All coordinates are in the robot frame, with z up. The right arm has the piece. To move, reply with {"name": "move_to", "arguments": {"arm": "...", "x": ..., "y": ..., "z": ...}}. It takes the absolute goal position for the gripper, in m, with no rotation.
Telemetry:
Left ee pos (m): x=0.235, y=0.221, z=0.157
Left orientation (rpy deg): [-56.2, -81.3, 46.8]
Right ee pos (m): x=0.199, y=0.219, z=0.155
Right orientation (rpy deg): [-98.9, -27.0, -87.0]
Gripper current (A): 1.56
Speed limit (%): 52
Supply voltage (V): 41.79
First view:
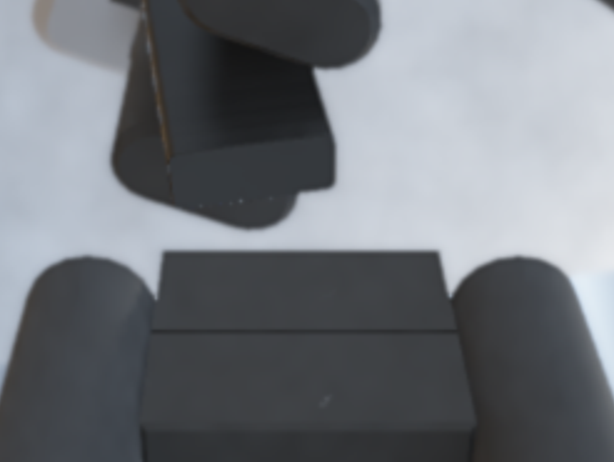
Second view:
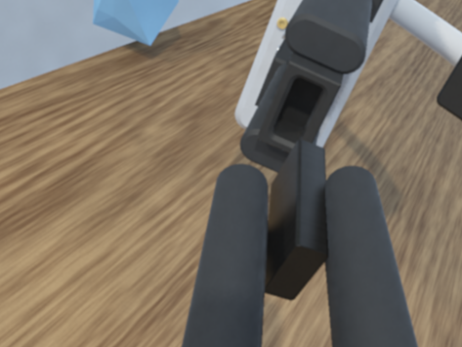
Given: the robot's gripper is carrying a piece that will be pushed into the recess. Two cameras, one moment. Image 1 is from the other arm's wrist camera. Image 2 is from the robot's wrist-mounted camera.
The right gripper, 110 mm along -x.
{"name": "move_to", "arguments": {"arm": "right", "x": 0.089, "y": 0.219, "z": 0.155}}

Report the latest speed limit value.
52%
